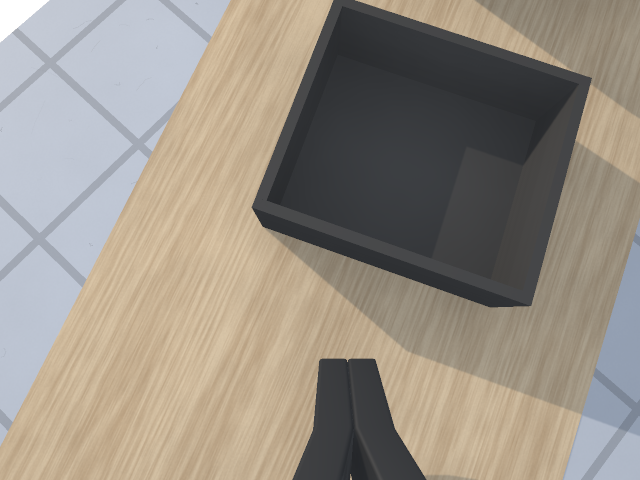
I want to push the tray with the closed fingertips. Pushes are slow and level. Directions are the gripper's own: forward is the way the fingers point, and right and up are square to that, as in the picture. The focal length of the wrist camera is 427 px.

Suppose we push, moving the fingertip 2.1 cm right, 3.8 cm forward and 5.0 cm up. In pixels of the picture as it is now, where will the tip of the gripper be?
(400, 205)

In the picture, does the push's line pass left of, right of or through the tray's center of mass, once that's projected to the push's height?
Through it

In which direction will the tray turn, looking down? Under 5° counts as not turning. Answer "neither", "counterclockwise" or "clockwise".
neither

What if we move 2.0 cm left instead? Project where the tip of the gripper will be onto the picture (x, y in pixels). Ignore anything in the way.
(288, 384)

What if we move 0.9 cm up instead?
(347, 364)
